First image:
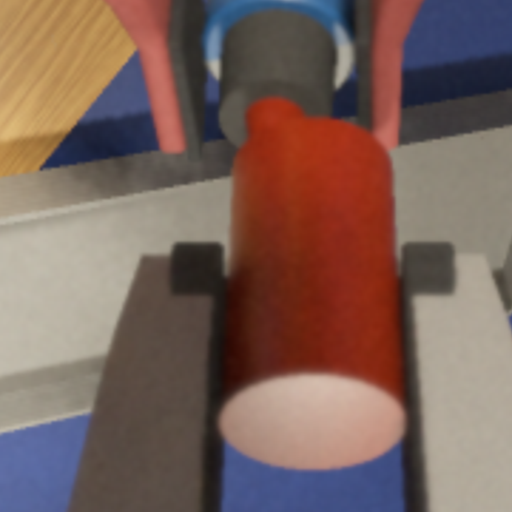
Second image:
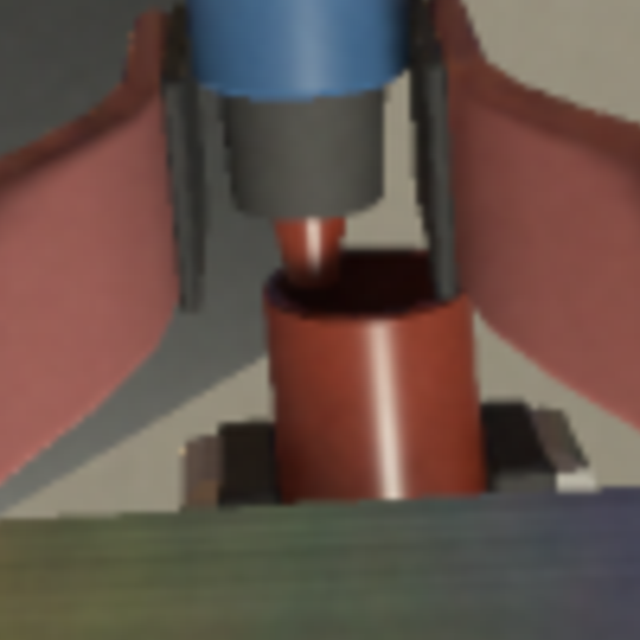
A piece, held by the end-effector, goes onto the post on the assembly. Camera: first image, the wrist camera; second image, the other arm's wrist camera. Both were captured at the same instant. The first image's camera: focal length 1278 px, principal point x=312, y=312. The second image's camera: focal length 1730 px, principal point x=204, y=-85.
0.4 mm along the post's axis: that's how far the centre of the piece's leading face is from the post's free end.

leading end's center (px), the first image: x=312, y=171
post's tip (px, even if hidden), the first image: x=272, y=167
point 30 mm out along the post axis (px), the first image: x=256, y=411
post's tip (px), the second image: x=312, y=278
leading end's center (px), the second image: x=365, y=279
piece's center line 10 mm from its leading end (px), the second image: x=374, y=396
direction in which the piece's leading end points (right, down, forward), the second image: [-0.09, -0.99, -0.14]
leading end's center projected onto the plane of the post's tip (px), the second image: x=365, y=275
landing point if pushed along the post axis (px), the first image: x=312, y=169
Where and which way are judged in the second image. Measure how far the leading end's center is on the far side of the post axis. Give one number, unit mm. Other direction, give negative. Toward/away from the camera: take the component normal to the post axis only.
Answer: 0.3
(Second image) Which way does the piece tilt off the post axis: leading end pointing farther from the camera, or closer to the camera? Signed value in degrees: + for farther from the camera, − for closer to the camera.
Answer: -1
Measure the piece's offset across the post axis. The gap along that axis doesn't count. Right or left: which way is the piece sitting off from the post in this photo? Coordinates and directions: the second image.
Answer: right
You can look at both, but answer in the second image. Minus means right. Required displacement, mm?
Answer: 4.3 mm
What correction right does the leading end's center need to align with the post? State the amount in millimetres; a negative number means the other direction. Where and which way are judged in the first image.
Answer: -4.3
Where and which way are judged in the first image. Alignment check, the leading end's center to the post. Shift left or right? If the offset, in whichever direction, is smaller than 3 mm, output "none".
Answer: left
